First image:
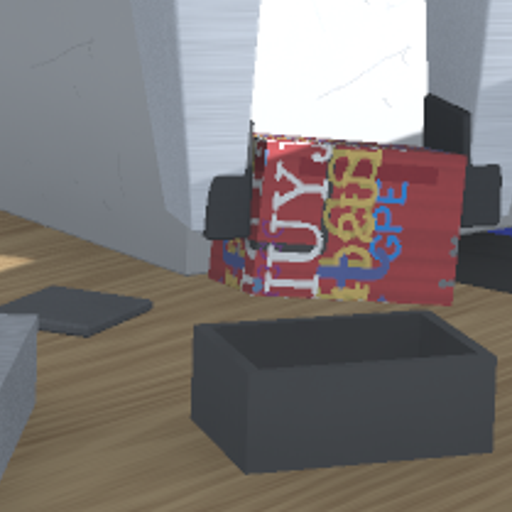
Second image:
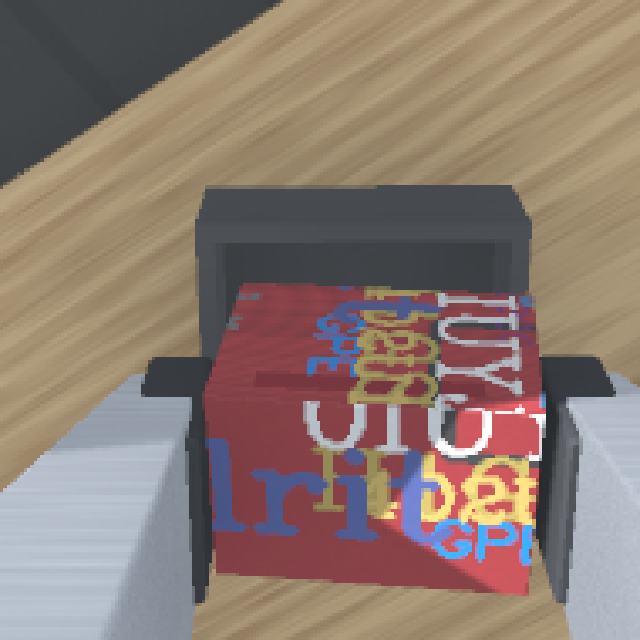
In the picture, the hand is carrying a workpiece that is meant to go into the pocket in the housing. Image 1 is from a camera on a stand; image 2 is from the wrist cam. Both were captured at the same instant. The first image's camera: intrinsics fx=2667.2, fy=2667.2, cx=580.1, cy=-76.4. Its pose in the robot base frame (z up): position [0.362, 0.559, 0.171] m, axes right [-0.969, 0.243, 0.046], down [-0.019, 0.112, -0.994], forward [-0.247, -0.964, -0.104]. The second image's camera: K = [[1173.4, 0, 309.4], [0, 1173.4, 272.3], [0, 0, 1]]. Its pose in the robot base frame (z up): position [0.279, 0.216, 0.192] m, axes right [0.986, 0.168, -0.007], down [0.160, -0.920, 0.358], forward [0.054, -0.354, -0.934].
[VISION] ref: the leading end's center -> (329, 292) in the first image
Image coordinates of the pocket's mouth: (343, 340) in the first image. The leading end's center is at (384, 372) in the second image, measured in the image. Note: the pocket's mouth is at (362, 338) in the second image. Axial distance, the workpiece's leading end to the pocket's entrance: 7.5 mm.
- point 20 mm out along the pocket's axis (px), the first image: (348, 213)
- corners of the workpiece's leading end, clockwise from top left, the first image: (207, 278), (400, 289), (452, 306), (251, 295)
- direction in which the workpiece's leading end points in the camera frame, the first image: [-0.10, 0.99, -0.05]
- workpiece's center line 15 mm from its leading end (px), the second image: (375, 450)
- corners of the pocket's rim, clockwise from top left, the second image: (214, 242), (512, 241), (501, 430), (221, 430)
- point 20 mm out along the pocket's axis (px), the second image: (368, 417)
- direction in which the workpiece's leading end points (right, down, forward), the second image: [0.12, -0.47, 0.88]
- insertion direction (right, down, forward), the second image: [0.01, -0.36, 0.93]
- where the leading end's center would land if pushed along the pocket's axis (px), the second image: (381, 345)
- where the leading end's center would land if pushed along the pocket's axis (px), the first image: (327, 339)
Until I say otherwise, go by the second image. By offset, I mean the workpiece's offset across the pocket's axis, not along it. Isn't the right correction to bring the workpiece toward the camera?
Yes
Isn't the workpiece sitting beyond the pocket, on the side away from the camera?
Yes
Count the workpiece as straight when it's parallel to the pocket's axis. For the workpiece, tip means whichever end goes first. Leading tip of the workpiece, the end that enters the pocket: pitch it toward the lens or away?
Away
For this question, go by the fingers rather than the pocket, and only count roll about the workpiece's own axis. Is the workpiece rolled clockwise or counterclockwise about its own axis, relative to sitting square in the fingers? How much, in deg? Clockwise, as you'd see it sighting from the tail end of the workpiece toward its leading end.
0°
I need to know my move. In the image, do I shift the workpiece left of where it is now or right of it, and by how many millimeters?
Left of it, 2.2 mm
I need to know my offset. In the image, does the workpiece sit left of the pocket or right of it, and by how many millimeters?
Right of it, 2.2 mm
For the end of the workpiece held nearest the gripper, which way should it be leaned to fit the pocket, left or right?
right
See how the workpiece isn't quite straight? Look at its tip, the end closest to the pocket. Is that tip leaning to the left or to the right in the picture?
Right
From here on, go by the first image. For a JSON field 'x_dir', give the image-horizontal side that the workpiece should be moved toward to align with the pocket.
right
